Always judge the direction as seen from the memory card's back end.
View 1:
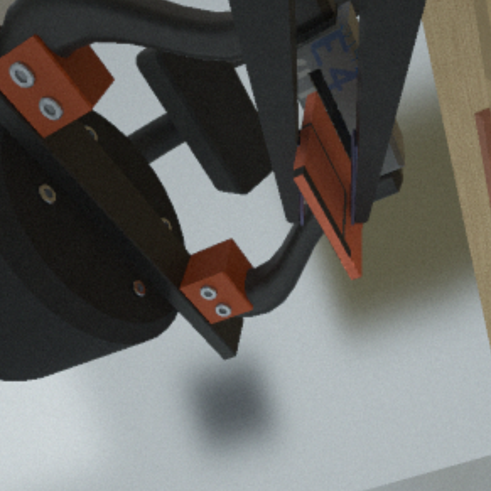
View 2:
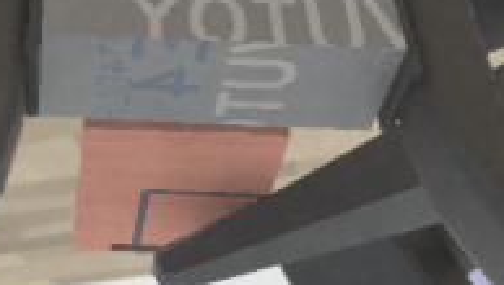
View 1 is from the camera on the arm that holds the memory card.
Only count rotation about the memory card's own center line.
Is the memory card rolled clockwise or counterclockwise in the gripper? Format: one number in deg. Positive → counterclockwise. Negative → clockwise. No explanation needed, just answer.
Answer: +26
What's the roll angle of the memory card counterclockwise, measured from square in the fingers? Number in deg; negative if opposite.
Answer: +26
